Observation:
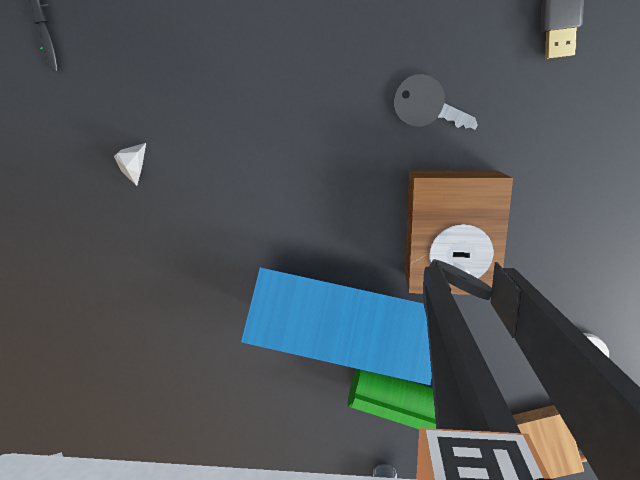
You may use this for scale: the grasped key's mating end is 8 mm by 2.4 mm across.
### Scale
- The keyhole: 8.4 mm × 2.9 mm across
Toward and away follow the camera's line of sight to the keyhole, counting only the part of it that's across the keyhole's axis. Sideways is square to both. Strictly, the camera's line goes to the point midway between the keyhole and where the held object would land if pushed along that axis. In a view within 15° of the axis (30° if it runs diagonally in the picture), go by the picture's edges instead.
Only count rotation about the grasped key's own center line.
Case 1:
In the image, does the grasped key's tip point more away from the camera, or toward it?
Away

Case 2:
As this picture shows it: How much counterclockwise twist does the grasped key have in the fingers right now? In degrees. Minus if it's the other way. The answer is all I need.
-25.4

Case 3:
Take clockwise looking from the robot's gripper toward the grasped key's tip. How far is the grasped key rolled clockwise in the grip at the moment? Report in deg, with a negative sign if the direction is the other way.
25.4

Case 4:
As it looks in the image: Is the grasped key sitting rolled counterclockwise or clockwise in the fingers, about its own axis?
Clockwise
